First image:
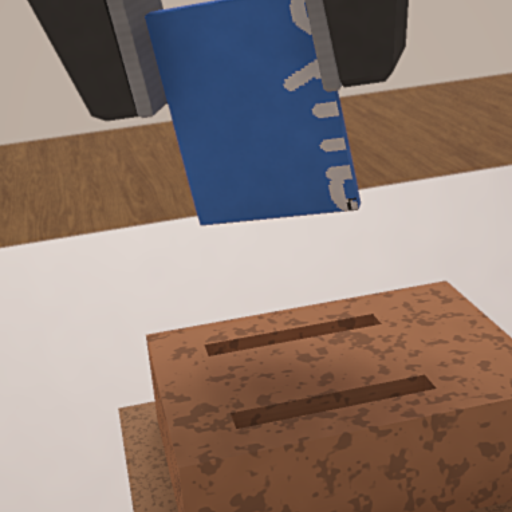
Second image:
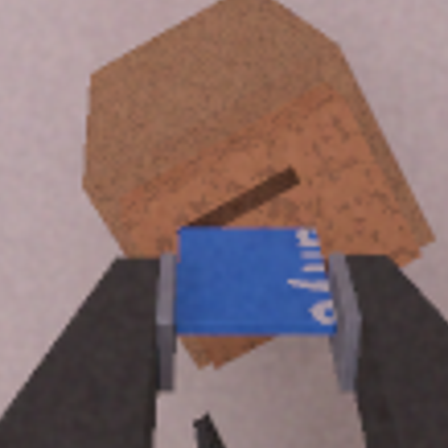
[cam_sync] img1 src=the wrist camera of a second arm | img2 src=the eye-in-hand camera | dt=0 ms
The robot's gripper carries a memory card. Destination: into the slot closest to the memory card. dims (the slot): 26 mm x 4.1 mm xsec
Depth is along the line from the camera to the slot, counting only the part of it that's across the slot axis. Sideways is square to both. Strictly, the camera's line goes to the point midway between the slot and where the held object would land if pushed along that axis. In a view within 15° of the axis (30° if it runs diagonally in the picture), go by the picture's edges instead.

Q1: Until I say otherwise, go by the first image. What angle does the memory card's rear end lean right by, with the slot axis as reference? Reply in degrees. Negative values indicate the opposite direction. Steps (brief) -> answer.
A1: Leading end at (279, 215)
30 mm back along its center line: (231, 13)
If it were straight, that would be at (258, 6)
The difference has a component of 27.8 px left
At about 7.39 px/mm, that's 27.8 / 7.39 = 3.8 mm
Its rear end leans asin(3.8 / 30) = 7° that way, so its leading end points right
=> -7

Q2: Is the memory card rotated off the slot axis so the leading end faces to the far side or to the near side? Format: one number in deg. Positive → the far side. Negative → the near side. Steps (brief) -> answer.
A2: If it were straight, the memory card would be seen about 72° from end-on
It's seen about 68° from end-on
Its rear end leans 72 - 68 = 4° to the near side, so its leading end points to the far side
=> 4

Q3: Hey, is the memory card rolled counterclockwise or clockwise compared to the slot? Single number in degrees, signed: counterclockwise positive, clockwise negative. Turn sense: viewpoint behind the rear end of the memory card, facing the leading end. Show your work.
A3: Across its leading end, its midline runs from (202, 223) to (360, 207)
Matched to the slot, that would run from (199, 239) to (357, 192)
So it's rolled about 29° clockwise
=> -29
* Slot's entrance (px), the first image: (293, 334)
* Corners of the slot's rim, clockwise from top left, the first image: (204, 344), (372, 313), (381, 324), (208, 356)
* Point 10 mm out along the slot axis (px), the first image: (287, 270)
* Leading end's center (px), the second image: (247, 233)
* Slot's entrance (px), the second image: (238, 206)
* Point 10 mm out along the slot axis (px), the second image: (245, 224)
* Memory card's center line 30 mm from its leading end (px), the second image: (255, 322)
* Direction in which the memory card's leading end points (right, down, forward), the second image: [0.00, -0.42, 0.91]
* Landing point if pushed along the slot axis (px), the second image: (234, 201)
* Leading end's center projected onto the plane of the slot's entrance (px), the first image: (290, 330)

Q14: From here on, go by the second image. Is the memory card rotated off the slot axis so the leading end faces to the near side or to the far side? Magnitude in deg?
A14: Near side, 3°

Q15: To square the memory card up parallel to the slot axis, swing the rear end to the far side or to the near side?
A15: Near side
